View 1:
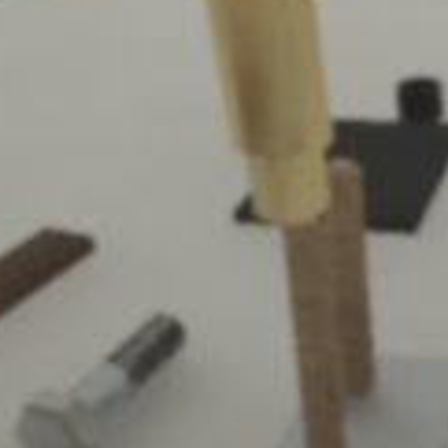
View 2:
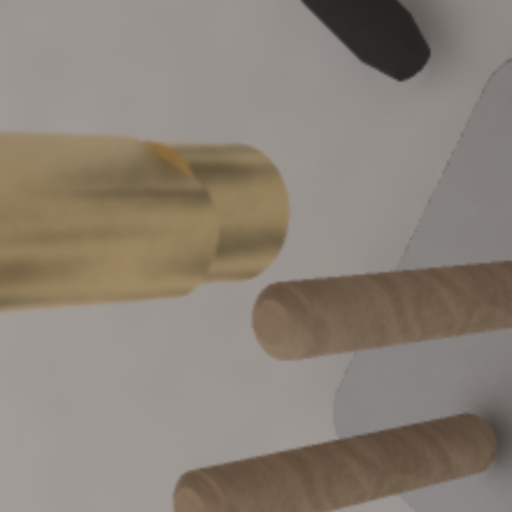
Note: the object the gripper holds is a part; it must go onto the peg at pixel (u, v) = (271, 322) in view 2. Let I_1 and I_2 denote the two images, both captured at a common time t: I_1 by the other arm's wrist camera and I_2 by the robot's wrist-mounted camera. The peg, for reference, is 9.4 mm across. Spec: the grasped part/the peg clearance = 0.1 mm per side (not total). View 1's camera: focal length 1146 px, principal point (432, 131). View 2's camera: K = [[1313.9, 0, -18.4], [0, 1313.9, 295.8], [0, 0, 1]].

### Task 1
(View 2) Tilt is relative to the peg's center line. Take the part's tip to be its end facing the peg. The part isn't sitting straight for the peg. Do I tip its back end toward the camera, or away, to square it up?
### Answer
Away
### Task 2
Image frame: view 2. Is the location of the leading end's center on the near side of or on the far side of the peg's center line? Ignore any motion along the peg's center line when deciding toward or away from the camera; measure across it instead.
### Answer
Near side
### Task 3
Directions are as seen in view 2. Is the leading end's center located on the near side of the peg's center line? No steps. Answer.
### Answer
Yes
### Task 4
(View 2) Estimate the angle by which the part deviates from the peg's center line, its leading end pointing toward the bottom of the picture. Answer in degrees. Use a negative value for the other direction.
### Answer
+0.4
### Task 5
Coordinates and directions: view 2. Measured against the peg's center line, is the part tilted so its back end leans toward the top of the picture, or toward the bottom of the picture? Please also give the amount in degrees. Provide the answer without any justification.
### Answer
0.4° up
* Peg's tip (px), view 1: (302, 219)
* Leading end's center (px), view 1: (292, 205)
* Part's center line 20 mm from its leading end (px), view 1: (277, 112)
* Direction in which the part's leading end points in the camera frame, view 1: [0.09, 0.91, 0.42]
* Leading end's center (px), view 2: (234, 212)
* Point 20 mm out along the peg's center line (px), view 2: (147, 337)
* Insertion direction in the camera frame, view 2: [0.80, -0.07, 0.60]
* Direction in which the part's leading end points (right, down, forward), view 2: [0.77, -0.06, 0.64]
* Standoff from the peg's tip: 10 mm
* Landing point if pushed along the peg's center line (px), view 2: (296, 210)
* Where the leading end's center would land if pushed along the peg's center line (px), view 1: (297, 251)
